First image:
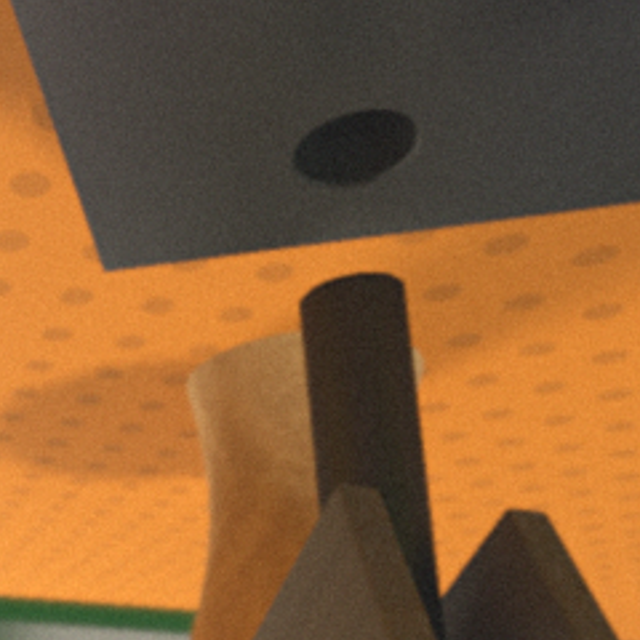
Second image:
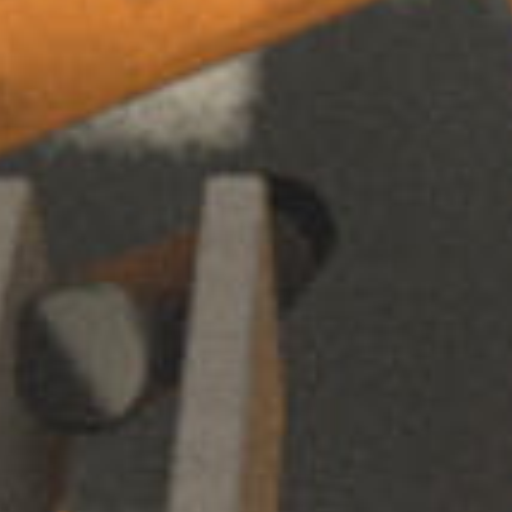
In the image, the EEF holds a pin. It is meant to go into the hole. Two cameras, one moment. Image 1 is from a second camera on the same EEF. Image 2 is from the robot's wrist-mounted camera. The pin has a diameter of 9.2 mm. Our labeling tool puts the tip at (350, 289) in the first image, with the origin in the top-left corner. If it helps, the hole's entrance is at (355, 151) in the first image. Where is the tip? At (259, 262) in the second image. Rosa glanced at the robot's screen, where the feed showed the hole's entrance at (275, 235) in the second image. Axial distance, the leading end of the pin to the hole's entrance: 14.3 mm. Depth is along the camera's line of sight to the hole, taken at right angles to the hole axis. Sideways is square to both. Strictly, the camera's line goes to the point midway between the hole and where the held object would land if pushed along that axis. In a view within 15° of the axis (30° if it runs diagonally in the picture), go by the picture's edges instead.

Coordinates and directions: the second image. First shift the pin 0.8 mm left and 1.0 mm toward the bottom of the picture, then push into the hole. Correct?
No. Tilt the pin's back end 6° right and 6° toward the bottom of the picture, pivoting on its tip. Then make that move, and guide it straight in.
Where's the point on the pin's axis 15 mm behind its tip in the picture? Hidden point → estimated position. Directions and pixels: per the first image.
(366, 445)
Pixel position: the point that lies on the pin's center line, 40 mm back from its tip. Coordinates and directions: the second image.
(83, 356)
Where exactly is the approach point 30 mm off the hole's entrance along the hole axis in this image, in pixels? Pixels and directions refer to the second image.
(215, 328)
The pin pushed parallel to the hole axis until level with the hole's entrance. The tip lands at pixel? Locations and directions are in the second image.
(283, 225)
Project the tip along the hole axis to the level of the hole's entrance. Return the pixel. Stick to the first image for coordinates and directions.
(342, 157)
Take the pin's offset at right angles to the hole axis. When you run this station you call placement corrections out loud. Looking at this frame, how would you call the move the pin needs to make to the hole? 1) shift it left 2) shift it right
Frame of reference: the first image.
2
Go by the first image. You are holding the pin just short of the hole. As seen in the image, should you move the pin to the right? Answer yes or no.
Yes
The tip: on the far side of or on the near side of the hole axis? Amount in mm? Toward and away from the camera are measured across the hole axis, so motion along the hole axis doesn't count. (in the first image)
Far side, 0.5 mm
